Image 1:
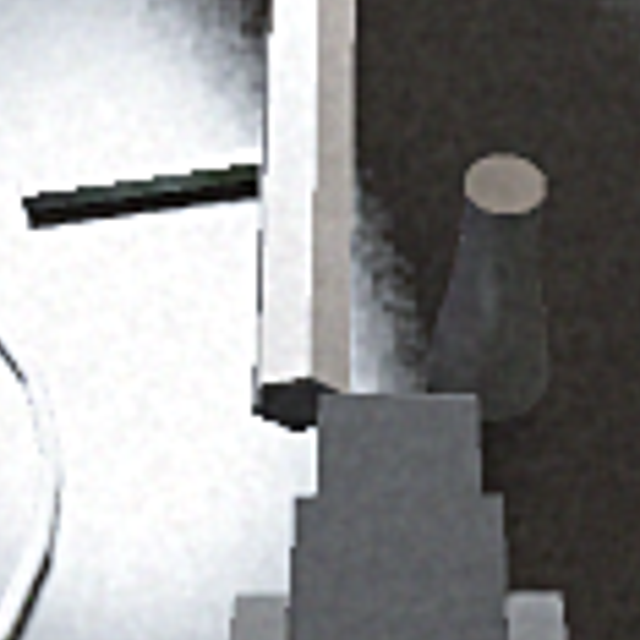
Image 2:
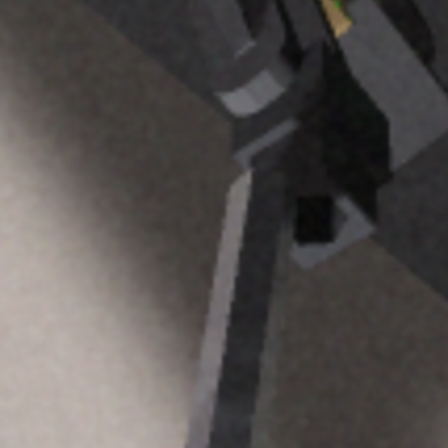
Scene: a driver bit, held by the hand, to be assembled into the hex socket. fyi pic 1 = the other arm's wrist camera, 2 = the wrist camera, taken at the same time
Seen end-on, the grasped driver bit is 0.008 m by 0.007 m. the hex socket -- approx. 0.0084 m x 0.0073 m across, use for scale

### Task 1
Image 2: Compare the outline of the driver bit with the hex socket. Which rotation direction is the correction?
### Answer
Counterclockwise
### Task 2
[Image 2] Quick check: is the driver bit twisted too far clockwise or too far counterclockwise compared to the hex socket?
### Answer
clockwise
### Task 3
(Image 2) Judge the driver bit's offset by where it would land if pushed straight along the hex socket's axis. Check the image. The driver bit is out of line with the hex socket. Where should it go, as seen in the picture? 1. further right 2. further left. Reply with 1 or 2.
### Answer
1
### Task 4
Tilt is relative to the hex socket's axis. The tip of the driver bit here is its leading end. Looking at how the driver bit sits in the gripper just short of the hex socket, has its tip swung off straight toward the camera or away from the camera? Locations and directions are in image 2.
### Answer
Its tip has swung 3° toward the camera.
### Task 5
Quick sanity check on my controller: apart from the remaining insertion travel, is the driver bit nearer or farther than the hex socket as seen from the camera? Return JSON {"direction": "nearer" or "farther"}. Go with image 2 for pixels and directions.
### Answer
{"direction": "nearer"}
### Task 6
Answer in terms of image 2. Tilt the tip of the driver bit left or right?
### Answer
Left
